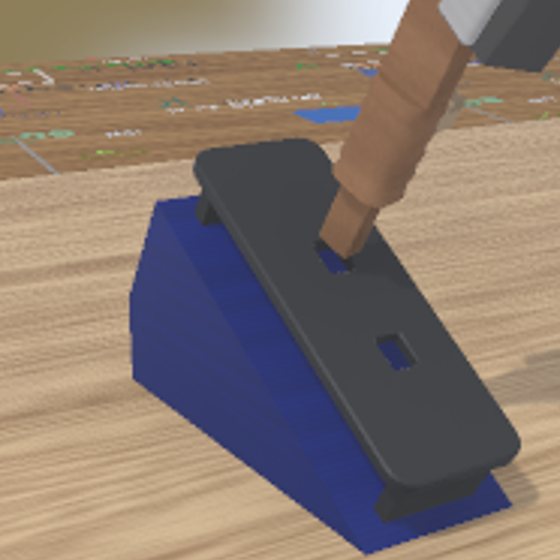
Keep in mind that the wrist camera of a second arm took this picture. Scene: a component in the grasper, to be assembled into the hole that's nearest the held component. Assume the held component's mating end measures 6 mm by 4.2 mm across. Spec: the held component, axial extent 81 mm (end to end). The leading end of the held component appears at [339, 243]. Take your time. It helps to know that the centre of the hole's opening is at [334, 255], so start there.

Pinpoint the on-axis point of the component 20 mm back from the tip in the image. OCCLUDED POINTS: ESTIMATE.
[387, 142]
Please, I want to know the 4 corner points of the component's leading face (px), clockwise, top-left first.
[316, 235], [334, 226], [361, 251], [344, 260]
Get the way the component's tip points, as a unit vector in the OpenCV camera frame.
[-0.35, 0.62, 0.70]
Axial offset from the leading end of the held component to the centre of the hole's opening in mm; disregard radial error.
3 mm
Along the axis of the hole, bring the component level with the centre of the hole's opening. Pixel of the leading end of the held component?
[334, 255]
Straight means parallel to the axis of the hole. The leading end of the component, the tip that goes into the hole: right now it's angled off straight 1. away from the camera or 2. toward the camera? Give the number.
2
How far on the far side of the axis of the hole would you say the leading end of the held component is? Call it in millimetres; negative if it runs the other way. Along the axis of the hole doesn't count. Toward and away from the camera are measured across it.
0
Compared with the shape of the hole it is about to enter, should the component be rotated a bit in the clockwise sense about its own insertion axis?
Yes
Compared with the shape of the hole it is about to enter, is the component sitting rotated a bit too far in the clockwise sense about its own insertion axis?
No
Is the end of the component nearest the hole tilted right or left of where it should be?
left
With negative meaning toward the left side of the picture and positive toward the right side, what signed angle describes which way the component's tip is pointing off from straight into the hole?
-1.5°
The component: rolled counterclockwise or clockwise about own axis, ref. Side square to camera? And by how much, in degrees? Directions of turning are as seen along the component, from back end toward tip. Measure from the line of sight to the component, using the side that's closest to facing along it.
25.3 degrees clockwise
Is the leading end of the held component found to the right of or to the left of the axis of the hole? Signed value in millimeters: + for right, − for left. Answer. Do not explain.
0
